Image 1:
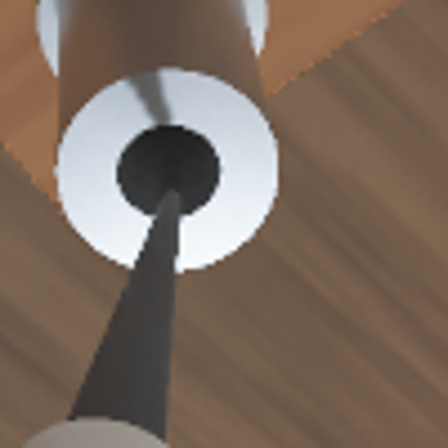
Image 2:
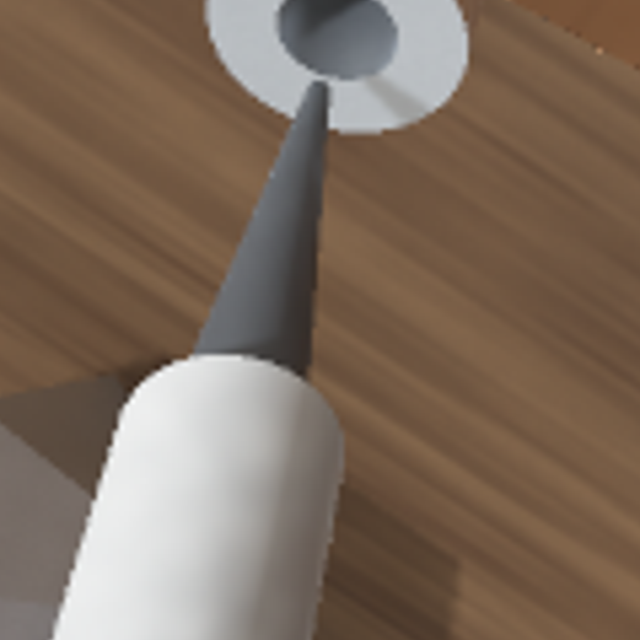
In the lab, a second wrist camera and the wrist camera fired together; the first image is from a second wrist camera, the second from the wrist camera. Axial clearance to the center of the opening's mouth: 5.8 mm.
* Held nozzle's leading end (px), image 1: (172, 199)
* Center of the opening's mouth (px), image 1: (168, 172)
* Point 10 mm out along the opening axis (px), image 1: (174, 224)
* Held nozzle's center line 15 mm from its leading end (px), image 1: (146, 304)
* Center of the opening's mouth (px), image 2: (337, 32)
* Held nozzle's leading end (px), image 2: (319, 89)
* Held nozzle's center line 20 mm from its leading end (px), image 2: (276, 263)
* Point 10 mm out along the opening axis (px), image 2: (303, 129)
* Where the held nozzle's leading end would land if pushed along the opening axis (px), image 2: (338, 34)
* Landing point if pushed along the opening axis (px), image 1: (169, 170)
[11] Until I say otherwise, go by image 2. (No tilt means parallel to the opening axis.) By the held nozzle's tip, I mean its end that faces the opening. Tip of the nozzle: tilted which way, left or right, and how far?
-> 2.9° to the left
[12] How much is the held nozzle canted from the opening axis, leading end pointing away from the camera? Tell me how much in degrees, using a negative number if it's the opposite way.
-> 11.1
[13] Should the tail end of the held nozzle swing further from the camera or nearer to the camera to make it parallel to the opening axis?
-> Further
